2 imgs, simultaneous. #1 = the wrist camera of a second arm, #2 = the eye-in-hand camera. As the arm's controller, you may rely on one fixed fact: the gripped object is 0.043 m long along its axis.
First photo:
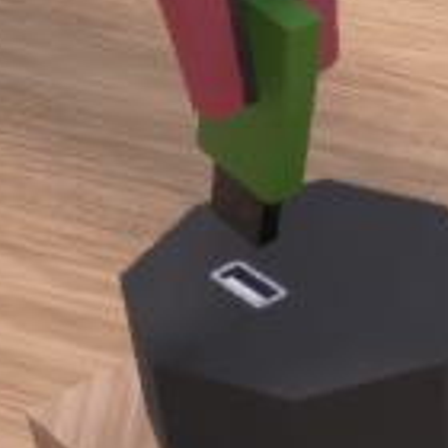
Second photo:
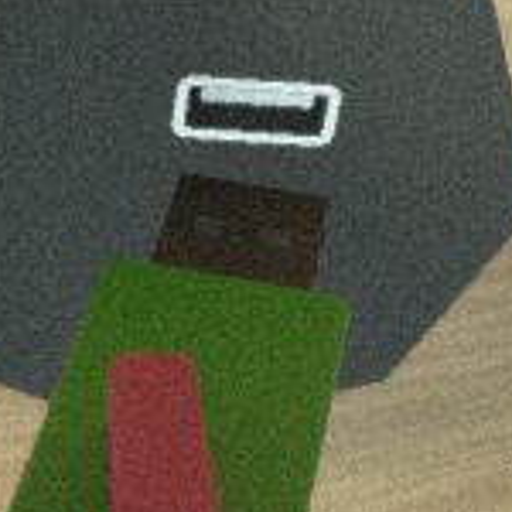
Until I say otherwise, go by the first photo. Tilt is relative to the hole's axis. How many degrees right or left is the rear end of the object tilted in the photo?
10° right.

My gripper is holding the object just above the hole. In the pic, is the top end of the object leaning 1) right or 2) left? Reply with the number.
1

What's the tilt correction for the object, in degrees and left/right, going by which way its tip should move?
10° right

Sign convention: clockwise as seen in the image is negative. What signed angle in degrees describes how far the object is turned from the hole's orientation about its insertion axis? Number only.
3

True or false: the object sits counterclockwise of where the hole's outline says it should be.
True.

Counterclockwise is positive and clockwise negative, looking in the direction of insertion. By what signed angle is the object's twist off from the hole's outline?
+3°

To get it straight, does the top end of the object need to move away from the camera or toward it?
Away

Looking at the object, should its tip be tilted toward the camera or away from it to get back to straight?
toward

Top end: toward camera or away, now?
toward

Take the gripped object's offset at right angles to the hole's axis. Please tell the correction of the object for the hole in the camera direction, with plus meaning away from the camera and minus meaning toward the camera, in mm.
+1 mm
